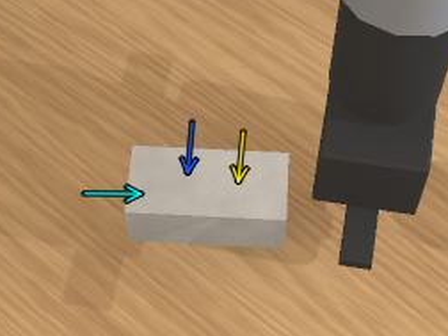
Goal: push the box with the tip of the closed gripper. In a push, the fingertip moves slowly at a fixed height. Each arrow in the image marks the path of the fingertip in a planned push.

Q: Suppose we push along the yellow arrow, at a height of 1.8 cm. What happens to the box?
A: It slides, and turns clockwise by about 20° (seen from above).

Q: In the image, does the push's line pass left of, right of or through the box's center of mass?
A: Right of it

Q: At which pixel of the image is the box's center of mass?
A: [208, 197]

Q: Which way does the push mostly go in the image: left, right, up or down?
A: down

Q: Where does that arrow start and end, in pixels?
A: From [243, 131] to [238, 181]
